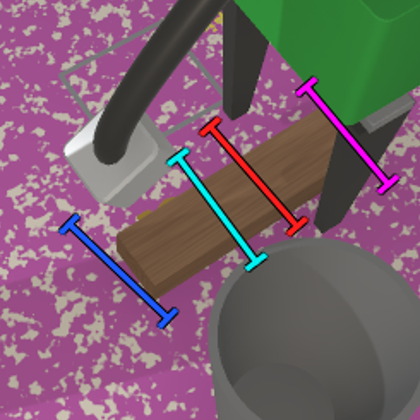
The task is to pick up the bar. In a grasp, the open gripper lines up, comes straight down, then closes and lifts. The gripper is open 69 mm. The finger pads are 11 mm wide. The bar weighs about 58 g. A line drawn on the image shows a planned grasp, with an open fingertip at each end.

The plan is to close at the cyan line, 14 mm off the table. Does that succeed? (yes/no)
yes
